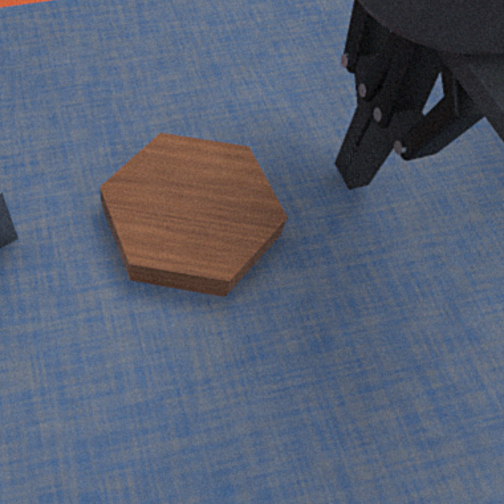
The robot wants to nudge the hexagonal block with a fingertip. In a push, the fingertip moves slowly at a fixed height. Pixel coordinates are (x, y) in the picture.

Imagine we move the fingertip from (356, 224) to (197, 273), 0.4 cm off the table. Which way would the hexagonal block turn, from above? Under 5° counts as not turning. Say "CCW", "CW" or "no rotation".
CW
